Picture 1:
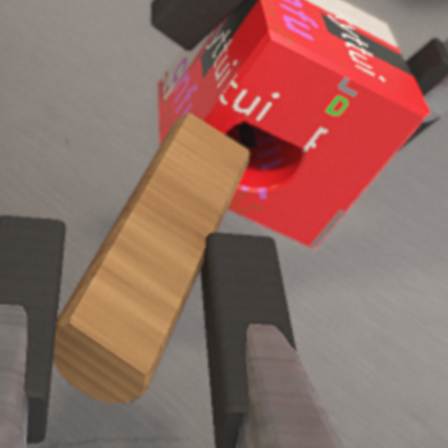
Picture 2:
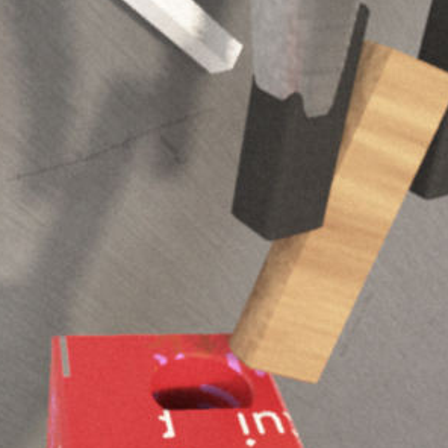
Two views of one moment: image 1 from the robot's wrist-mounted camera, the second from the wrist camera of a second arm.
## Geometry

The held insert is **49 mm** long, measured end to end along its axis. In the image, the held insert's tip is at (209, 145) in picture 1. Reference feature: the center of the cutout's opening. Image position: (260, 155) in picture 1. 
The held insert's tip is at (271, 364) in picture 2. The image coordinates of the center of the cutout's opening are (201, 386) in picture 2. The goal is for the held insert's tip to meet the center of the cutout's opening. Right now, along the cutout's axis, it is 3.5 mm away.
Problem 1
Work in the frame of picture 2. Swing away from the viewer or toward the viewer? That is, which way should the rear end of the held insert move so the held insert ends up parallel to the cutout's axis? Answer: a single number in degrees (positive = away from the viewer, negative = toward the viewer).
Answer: -17
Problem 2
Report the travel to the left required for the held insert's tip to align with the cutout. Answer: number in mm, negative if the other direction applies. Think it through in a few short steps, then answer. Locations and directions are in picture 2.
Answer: Tip at (271, 364), cutout at (201, 386)
Gap along the axis ≈ 3.5 mm
Pushed straight in, it lands at (267, 382)
Its miss has a component of 64.7 px to the right
Scale that way ≈ 6.62 px/mm
Offset = 64.7 / 6.62 = 9.8 mm
Final answer: 9.8
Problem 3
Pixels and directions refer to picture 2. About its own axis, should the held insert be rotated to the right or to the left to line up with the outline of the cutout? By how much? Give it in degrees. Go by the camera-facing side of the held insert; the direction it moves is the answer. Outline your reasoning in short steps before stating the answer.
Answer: Across its tip, its midline runs from (233, 354) to (307, 373)
Matched to the cutout, that would run from (232, 353) to (309, 374)
So it's rolled about 4° to the right
Final answer: Left, 4°
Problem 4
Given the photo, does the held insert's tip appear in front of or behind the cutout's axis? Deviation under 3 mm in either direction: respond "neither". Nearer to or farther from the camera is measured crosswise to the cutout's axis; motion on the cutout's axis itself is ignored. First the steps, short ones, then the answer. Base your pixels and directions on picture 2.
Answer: Picture 2: tip at (271, 364), cutout at (201, 386)
Picture 1: tip at (209, 145), cutout at (260, 155)
Let g be the gap along the axis, d the offset away from picture 2's camera, and s the offset to the right in picture 2
s ≈ 9.8 mm
In picture 2 it looks 5.1 mm out along the axis: 0.78 g + 0.63 d - 0.03 s = 5.1
In picture 1 it looks -8.3 mm across the axis (right is positive): -0.88 d - 0.47 s = -8.3
Solving: g = 3.5 mm, d = 4.2 mm
Final answer: Behind
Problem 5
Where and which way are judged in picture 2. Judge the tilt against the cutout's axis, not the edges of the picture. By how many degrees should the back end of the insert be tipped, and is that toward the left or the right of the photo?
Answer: 13°, toward the left.
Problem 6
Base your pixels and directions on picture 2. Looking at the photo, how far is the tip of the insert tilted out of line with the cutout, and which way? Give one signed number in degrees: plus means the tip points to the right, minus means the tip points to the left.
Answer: -13°
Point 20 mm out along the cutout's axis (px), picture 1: (275, 232)
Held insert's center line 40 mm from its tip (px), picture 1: (122, 312)
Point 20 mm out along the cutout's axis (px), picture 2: (219, 274)
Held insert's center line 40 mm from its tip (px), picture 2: (383, 118)
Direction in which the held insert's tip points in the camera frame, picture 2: [-0.37, 0.90, 0.21]
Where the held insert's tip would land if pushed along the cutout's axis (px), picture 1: (207, 133)
